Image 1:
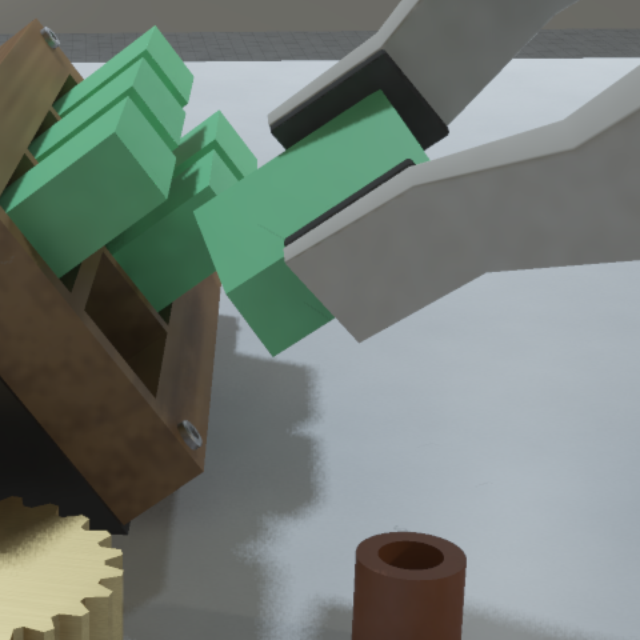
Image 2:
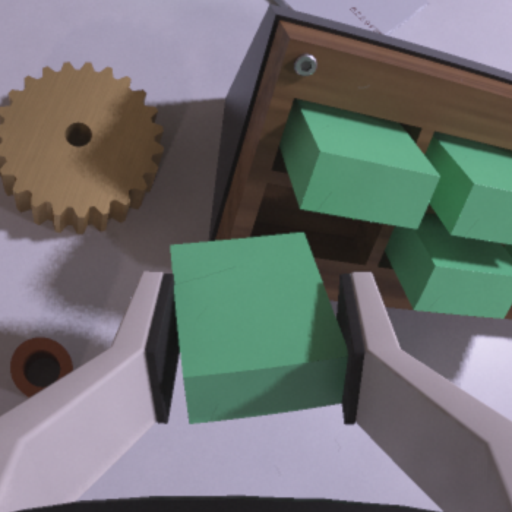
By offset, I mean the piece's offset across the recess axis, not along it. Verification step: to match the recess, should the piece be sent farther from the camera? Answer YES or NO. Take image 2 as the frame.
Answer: YES

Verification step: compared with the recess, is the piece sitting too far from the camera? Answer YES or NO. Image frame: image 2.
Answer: NO

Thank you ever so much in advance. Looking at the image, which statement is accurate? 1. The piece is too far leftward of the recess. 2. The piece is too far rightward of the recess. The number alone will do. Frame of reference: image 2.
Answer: 1

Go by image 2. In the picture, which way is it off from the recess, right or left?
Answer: left

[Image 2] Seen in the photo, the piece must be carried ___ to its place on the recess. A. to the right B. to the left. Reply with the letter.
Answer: A

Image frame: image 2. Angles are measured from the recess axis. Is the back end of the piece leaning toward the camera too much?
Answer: No

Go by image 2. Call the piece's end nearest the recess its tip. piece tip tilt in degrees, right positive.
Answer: -2

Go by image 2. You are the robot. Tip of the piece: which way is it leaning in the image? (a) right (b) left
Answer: b

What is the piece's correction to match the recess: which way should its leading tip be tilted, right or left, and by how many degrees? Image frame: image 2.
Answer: Right, 2 degrees

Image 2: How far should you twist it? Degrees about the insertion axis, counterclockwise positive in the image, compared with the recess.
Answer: -16

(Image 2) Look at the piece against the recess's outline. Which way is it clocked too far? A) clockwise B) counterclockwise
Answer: B

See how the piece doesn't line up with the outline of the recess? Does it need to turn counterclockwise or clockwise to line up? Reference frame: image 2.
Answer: clockwise
